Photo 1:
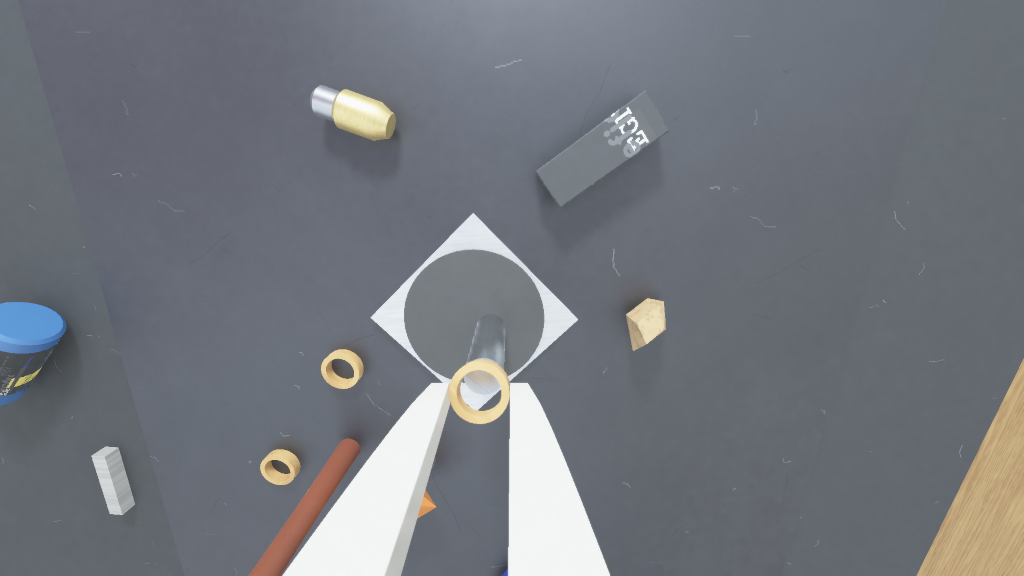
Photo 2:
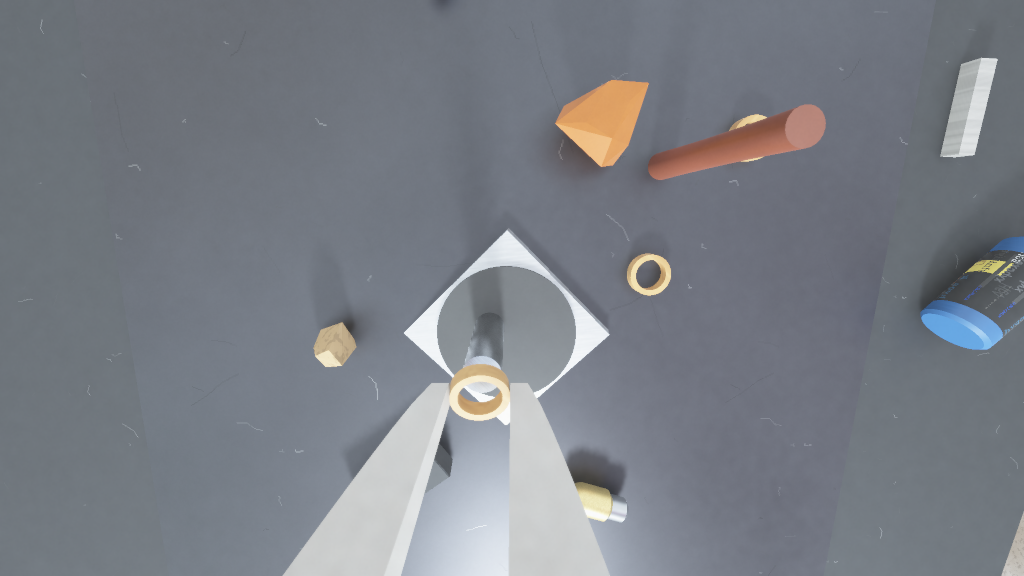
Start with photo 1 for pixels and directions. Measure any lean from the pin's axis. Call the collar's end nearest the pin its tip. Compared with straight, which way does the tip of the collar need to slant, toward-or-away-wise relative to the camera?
Toward the camera

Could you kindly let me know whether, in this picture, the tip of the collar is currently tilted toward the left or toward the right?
The tip is tilted toward the right.

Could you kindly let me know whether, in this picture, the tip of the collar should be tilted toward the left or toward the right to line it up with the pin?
The tip should be tilted toward the left.

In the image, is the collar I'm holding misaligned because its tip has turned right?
Yes
